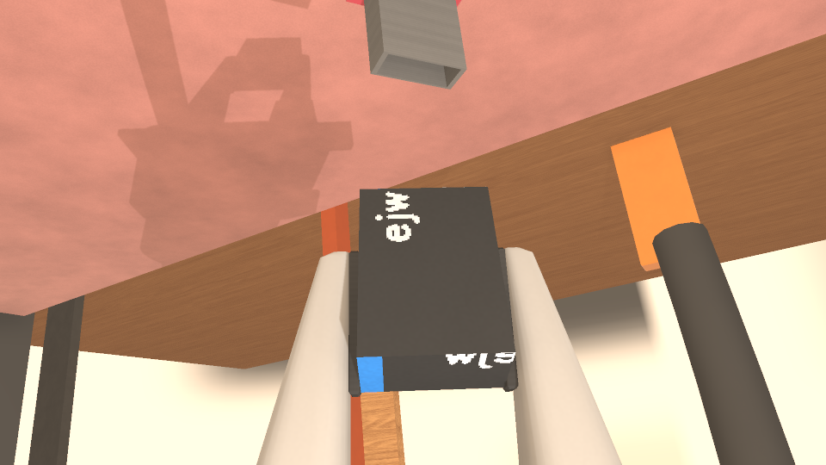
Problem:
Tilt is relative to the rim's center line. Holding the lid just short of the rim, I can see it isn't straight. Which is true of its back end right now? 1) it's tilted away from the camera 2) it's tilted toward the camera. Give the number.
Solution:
2
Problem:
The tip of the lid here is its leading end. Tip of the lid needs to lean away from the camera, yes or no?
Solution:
No
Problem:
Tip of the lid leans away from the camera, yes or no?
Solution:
Yes
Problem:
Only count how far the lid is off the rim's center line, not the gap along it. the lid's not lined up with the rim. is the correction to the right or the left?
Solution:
to the right
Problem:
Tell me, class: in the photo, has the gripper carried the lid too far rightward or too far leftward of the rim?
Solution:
It has carried it too far leftward.
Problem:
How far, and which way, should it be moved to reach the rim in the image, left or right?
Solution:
2.5 mm right
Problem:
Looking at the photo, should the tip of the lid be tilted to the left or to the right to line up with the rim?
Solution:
To the left.
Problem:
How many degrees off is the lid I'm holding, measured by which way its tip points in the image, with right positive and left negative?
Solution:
2°
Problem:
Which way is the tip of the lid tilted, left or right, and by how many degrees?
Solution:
Right, 2 degrees
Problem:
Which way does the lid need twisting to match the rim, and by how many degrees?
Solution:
Clockwise, 23°
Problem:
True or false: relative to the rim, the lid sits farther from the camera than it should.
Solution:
True
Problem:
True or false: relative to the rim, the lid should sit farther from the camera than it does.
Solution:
False
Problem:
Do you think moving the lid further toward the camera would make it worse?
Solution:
No
